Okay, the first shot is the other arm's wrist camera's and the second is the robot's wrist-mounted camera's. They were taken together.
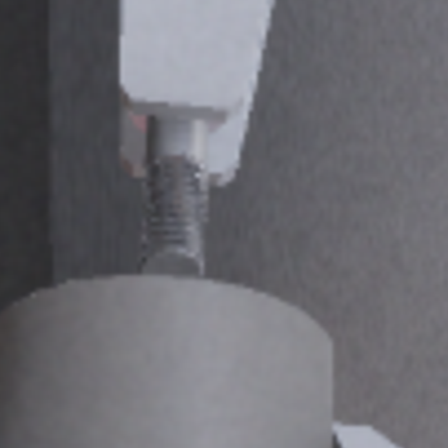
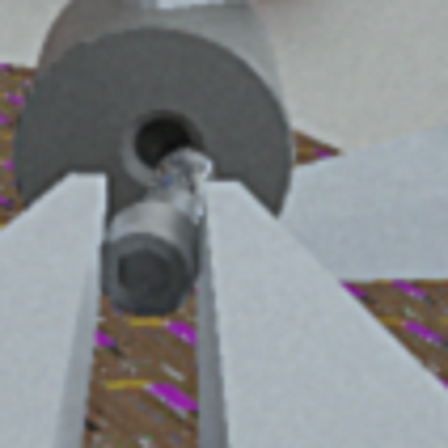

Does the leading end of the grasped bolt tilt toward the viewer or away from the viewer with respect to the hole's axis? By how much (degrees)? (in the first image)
Toward, 9 degrees
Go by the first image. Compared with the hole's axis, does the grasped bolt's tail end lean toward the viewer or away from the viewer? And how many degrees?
Away, 9 degrees
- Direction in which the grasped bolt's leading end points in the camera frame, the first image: [-0.06, 0.86, -0.50]
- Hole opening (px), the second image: (162, 149)
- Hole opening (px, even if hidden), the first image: (174, 345)
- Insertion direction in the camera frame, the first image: [-0.06, 0.93, -0.36]
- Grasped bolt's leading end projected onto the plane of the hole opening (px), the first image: (169, 333)
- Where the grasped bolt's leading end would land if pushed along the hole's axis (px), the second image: (185, 154)
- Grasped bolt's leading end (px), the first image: (172, 271)
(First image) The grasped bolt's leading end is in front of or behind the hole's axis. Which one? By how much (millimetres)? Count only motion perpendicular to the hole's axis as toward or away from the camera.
In front, 3.5 mm
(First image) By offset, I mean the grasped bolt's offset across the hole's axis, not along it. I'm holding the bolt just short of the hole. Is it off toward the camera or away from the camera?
It's off toward the camera.
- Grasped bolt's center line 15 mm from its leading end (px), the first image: (175, 172)
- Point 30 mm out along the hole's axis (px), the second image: (159, 233)
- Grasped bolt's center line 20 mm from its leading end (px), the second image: (161, 232)
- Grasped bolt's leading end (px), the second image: (186, 175)
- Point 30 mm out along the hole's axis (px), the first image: (183, 127)
